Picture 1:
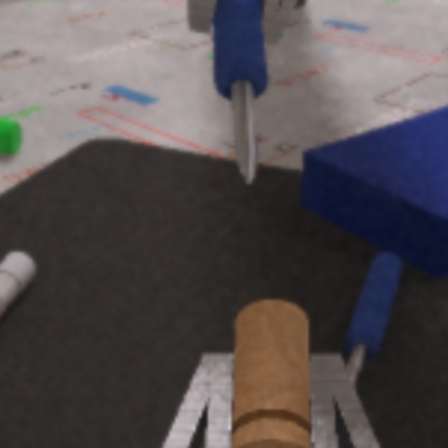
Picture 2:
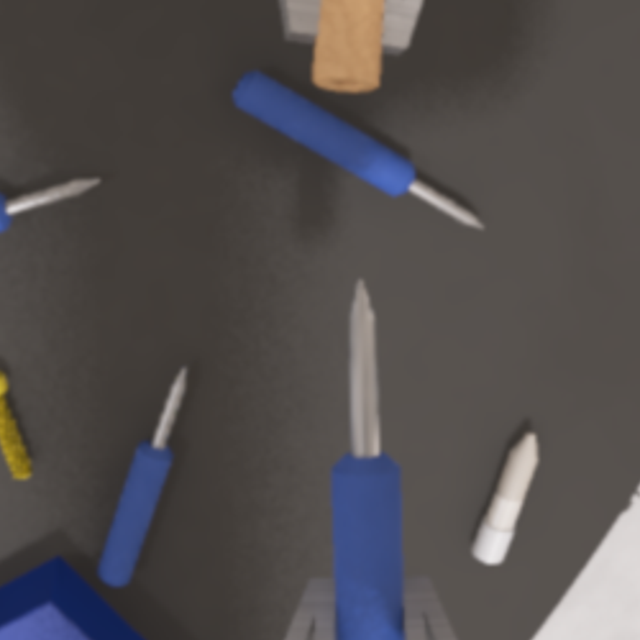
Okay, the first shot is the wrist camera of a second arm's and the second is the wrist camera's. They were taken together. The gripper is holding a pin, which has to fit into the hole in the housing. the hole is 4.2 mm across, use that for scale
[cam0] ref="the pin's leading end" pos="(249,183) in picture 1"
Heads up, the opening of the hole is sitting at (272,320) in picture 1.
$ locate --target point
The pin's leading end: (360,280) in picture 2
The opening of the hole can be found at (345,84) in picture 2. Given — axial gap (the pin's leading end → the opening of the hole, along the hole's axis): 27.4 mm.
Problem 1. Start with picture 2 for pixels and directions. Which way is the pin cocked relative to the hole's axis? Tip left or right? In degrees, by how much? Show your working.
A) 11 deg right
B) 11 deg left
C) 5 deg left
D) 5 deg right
Tip at (360,280)
50 mm back along its center line: (370,623)
If it were straight, that would be at (337,615)
The difference has a component of 32.2 px right
At about 6.88 px/mm, that's 32.2 / 6.88 = 4.7 mm
Its tail end leans asin(4.7 / 50) = 5° that way, so its tip points left
=> C

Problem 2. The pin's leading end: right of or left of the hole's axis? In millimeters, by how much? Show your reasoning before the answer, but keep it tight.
Tip at (360,280), hole at (345,84)
Gap along the axis ≈ 27.4 mm
Pushed straight in, it lands at (373,85)
Its miss has a component of 27.6 px right
Scale that way ≈ 7.07 px/mm
Offset = 27.6 / 7.07 = 3.9 mm
=> 3.9 mm right

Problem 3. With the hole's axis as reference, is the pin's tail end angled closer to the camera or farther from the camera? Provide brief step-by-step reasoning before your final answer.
If it were straight, the pin would be seen about 91° from end-on
It's seen about 88° from end-on
Its tail end leans 91 - 88 = 3° closer to the camera, so its tip points farther from the camera
=> closer
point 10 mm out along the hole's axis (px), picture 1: (272,268)
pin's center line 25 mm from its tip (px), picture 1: (241,85)
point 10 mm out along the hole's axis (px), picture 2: (340,153)
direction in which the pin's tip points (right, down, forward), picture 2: [-0.03, -0.99, 0.11]
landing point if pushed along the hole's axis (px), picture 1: (243,314)
